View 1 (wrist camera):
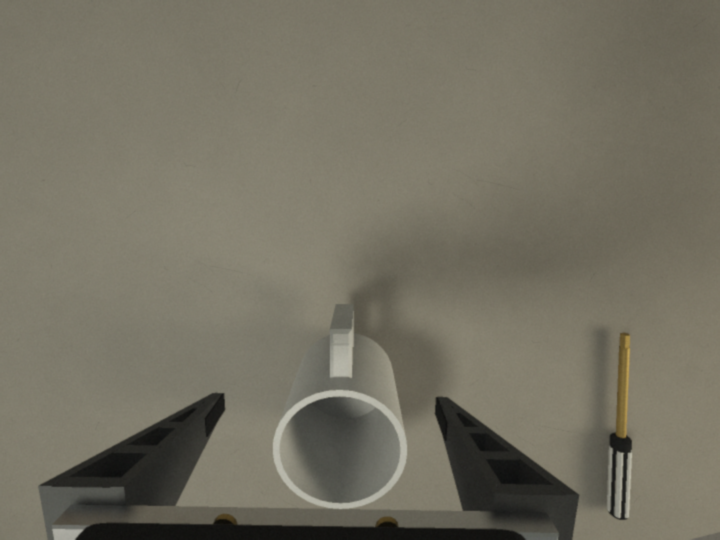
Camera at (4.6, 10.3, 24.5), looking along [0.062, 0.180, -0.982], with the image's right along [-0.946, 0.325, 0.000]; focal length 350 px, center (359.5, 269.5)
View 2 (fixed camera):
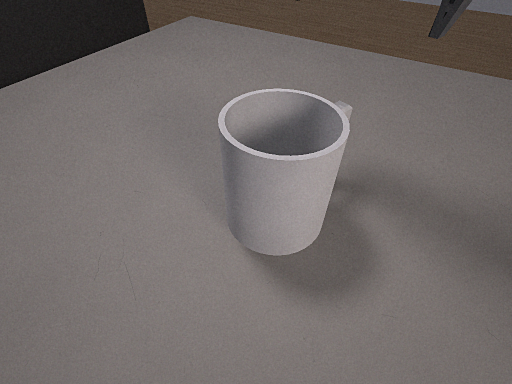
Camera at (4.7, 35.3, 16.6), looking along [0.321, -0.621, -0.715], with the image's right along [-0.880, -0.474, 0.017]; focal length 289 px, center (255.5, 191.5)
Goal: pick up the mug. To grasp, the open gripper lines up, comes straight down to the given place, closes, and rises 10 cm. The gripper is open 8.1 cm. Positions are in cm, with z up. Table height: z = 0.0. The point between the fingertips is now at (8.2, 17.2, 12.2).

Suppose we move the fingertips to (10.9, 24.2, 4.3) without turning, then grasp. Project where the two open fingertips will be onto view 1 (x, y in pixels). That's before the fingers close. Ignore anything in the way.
(276, 439) and (401, 441)

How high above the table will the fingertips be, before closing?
4.3 cm

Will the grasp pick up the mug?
Yes
